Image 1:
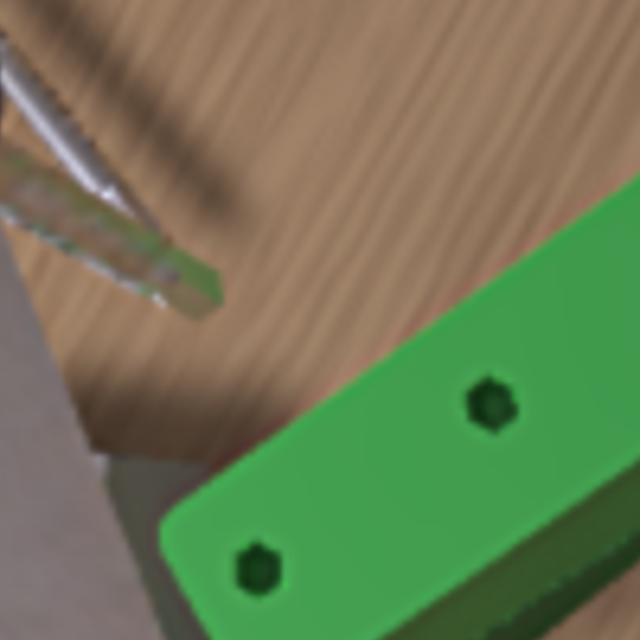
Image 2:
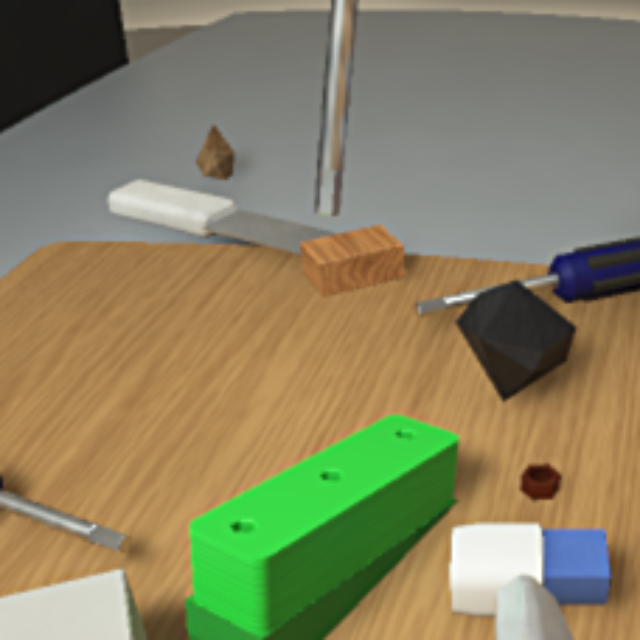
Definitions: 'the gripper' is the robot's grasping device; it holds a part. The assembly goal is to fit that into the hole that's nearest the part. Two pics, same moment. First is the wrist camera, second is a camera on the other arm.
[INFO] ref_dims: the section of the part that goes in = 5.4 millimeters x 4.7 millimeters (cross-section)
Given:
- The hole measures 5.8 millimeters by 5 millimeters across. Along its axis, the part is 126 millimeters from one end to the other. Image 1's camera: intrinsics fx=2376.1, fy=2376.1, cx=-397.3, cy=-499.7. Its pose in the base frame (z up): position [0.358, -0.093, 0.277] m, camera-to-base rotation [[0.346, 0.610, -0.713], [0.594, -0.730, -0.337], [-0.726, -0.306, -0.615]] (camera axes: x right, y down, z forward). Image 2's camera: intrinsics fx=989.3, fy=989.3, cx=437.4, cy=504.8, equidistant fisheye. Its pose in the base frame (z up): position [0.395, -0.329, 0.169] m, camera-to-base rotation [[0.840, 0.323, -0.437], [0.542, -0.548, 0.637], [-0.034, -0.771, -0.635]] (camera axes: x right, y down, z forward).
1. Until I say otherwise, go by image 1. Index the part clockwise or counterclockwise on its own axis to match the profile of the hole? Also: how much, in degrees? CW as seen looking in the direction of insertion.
Hard to tell from this view: probably between 25 deg clockwise and 4 deg counterclockwise. A closer look or another angle would help.
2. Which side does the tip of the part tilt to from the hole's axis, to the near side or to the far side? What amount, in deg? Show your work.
If it were straight, the part would be seen about 26° from end-on
It's seen about 25° from end-on
Its tail end leans 26 - 25 = 1° to the near side, so its tip points to the far side
So: Far side, 1 deg
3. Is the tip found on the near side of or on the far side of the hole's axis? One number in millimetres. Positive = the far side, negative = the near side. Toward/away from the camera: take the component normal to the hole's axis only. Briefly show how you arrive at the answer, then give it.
Image 1: tip at (198,291), hole at (491,403)
Image 2: tip at (326,214), hole at (332,475)
Let g be the gap along the axis, d the offset away from image 1's camera, and s the offset downward in image 1
s ≈ 4.9 mm
In image 1 it looks 24.2 mm out along the axis: 0.34 g + 0.94 d - 0.02 s = 24.2
In image 2 it looks 54.0 mm out along the axis: 0.89 g + 0.08 d - 0.46 s = 54.0
Solving: g = 62.9 mm, d = 3.1 mm
So: 3.1
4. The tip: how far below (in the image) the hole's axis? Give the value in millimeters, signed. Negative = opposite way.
4.9
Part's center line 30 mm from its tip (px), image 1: (48,203)
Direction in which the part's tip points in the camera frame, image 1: [0.56, 0.46, 0.69]
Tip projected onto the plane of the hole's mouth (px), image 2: (316,483)
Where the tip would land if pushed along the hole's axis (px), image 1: (446,431)
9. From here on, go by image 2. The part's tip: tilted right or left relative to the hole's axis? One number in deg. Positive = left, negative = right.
1
